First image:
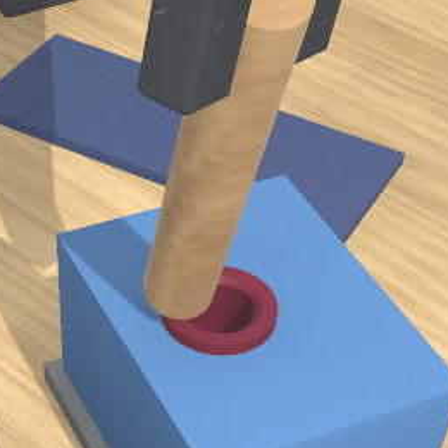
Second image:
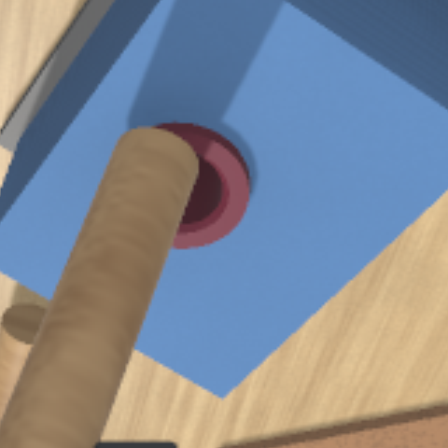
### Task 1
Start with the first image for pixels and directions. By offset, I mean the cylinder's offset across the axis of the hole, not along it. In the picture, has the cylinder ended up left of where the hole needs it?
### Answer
Yes

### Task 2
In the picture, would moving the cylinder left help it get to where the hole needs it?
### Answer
No

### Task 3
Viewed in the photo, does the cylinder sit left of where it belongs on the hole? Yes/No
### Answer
Yes

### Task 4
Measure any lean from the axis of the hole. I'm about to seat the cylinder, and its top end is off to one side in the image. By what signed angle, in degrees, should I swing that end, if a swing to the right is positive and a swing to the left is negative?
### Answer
-8°

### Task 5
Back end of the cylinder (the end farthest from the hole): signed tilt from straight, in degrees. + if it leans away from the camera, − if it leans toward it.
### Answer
-15°

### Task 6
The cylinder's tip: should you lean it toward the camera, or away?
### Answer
toward

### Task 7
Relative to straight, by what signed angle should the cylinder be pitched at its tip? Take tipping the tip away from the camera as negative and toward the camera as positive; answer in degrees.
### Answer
+15°
